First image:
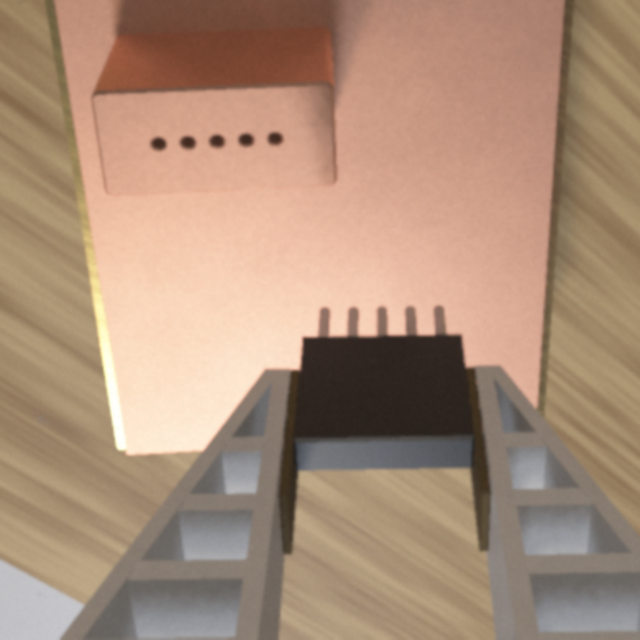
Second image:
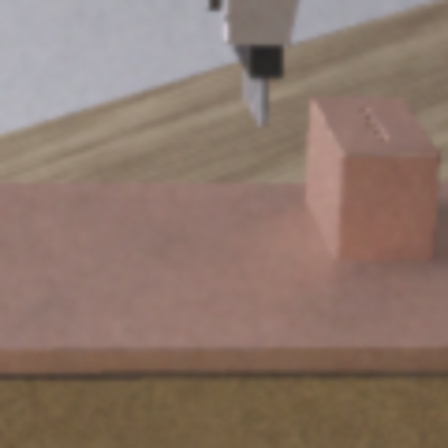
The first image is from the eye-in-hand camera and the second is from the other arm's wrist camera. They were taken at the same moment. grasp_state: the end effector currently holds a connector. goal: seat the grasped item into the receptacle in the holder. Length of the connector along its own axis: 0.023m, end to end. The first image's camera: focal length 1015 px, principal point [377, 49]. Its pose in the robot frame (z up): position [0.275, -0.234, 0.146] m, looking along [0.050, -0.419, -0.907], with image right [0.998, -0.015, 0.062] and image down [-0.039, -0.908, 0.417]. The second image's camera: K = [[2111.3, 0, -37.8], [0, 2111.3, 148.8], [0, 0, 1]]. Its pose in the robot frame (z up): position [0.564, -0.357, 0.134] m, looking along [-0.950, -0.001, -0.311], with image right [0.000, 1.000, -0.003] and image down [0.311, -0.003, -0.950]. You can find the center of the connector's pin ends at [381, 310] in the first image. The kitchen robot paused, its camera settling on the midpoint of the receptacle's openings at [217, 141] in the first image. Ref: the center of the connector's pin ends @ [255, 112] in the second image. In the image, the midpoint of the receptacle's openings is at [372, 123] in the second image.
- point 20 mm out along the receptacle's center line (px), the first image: [201, 238]
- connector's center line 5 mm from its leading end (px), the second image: [256, 77]
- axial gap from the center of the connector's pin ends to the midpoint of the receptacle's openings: 7.7 mm
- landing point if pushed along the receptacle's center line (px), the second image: [253, 164]
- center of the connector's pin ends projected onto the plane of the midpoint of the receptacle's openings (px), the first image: [377, 271]

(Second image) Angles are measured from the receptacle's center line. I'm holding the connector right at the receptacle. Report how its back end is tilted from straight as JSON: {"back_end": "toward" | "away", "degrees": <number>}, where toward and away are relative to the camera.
{"back_end": "away", "degrees": 3}

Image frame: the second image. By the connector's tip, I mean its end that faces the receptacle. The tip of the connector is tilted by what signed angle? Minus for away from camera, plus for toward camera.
+3°

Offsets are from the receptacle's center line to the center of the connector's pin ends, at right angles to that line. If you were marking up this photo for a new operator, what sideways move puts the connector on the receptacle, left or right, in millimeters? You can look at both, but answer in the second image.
Right, 16.8 mm

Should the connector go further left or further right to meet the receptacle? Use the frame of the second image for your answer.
right

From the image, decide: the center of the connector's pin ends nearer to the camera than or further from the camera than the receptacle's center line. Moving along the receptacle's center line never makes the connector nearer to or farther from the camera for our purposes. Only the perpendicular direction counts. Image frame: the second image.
nearer

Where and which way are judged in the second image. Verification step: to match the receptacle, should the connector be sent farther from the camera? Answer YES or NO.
YES
